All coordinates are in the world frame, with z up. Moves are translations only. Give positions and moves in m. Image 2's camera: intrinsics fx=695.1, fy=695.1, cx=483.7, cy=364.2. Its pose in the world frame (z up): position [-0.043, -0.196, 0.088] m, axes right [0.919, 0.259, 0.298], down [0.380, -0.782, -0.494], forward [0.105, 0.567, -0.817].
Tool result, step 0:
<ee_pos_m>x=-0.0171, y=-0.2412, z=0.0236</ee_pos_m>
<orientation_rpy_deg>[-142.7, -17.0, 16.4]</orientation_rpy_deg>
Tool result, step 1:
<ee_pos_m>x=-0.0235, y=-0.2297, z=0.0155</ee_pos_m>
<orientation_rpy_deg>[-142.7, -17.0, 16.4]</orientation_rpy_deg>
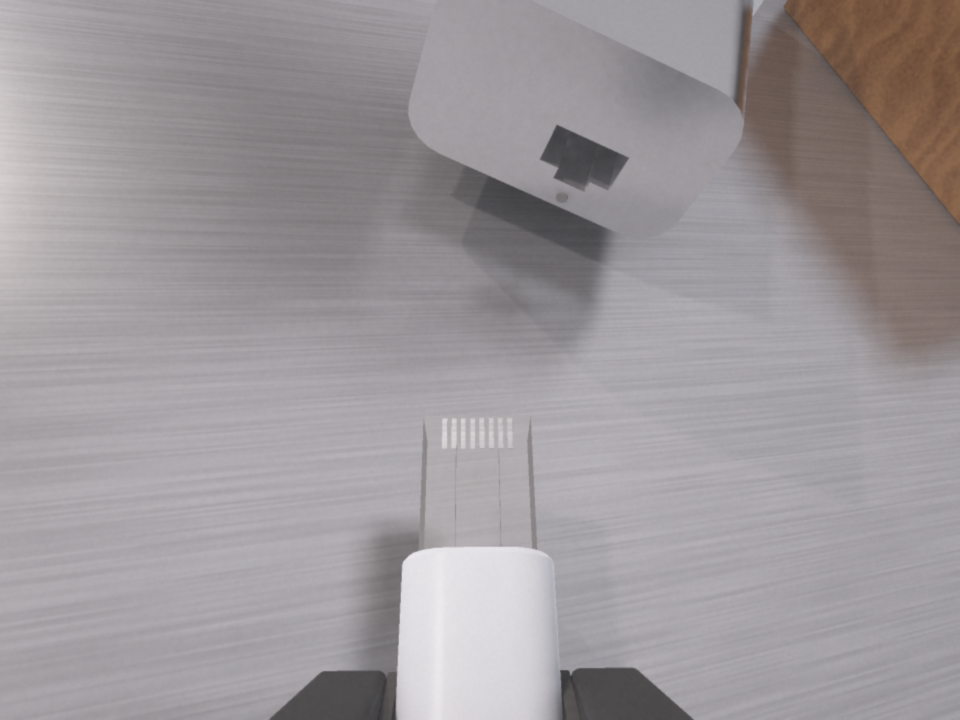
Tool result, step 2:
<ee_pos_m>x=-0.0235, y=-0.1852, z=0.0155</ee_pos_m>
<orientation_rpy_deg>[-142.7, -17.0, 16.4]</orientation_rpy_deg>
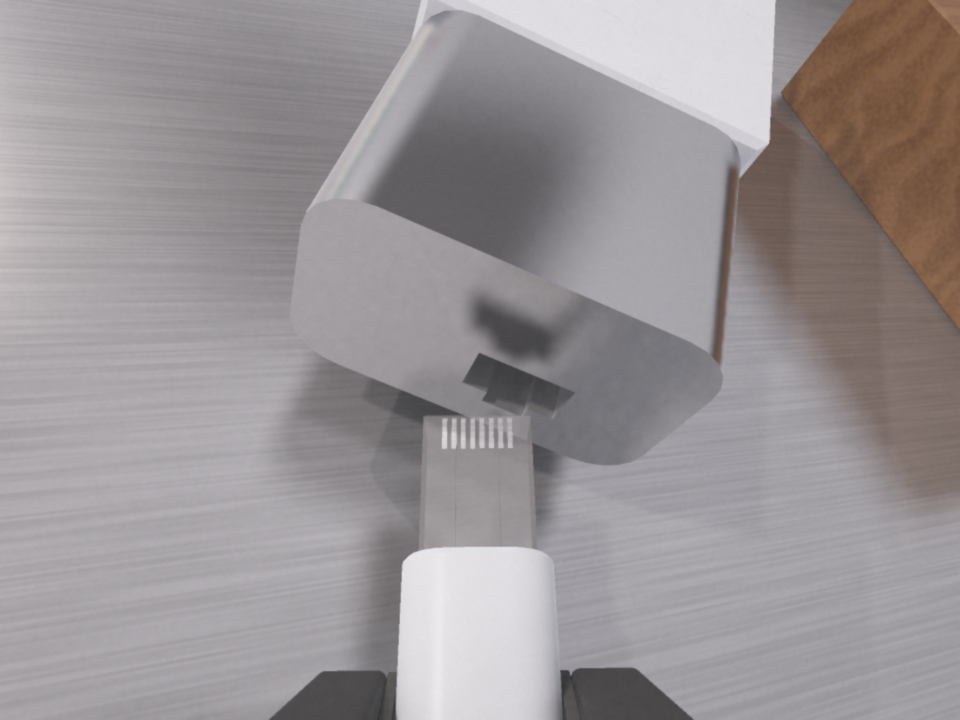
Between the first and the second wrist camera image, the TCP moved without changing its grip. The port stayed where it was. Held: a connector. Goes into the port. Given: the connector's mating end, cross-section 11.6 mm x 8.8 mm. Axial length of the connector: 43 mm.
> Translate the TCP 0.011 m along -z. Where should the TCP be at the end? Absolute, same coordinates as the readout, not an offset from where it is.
x=-0.0235, y=-0.1852, z=0.0045

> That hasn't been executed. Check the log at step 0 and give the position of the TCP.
x=-0.0171, y=-0.2412, z=0.0236

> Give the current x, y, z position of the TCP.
x=-0.0235, y=-0.1852, z=0.0155

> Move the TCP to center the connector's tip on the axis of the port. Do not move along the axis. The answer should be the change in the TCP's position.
x=0.0032, y=0.0000, z=-0.0004
